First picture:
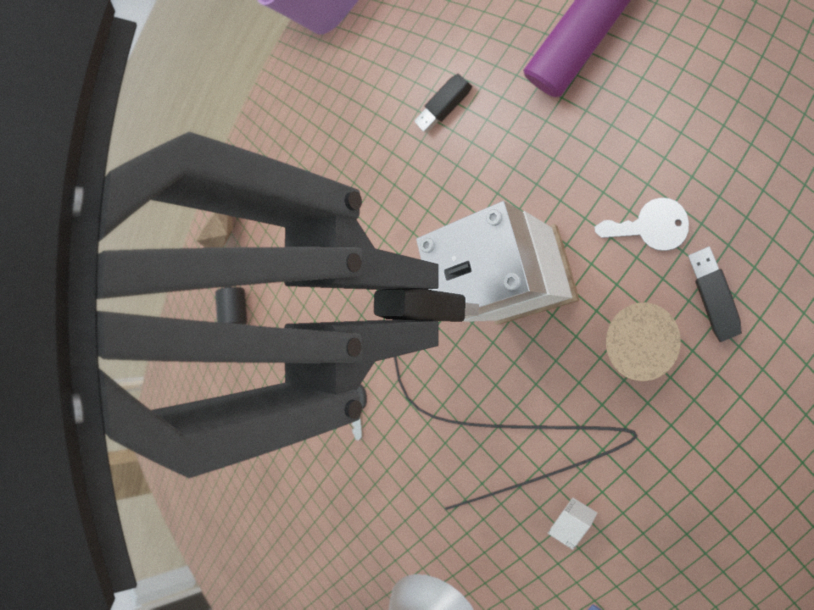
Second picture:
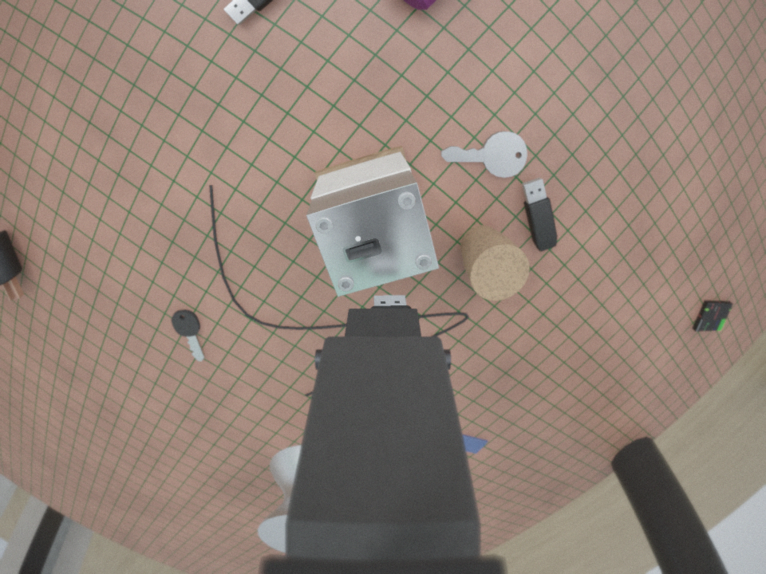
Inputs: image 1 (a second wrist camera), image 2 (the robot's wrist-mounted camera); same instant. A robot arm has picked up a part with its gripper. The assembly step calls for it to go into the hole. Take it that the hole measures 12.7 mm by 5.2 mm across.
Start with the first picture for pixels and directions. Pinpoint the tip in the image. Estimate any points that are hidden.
(465, 309)

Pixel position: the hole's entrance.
(457, 270)

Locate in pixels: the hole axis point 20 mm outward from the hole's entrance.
(431, 266)

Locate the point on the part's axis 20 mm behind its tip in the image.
(435, 307)

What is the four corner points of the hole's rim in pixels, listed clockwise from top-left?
(443, 269), (469, 259), (472, 272), (446, 281)

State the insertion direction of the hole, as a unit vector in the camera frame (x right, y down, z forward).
[0.59, 0.02, 0.81]

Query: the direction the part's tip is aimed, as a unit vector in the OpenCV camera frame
[0.61, 0.05, 0.79]

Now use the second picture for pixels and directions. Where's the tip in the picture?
(389, 300)

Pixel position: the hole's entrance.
(362, 250)

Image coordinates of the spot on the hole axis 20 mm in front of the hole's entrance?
(363, 273)

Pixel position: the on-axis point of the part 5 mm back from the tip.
(390, 306)

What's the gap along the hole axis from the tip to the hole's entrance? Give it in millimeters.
12 mm

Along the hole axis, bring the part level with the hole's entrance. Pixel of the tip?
(387, 285)

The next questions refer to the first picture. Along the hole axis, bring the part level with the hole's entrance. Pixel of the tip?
(479, 309)

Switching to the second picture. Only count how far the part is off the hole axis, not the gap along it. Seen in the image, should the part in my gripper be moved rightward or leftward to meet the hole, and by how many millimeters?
Leftward, 9 mm

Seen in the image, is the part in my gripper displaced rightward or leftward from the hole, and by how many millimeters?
Rightward, 9 mm

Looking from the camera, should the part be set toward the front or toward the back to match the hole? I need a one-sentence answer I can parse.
It should be set toward the front.

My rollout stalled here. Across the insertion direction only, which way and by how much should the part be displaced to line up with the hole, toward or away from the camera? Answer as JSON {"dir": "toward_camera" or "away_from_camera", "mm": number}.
{"dir": "toward_camera", "mm": 17}

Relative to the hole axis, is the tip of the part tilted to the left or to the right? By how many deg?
2° right

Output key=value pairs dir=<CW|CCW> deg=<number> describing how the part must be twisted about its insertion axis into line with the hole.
dir=CCW deg=16

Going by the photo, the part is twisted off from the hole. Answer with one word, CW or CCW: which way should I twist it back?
CCW

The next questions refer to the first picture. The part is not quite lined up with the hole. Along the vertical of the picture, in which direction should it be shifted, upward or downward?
Upward

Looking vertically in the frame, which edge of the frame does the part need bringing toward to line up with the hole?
The top edge

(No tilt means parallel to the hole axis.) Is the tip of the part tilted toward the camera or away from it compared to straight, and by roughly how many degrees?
Toward the camera, 2°

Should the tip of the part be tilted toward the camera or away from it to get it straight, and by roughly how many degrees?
Away from the camera, 2°

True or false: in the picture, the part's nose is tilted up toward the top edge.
False
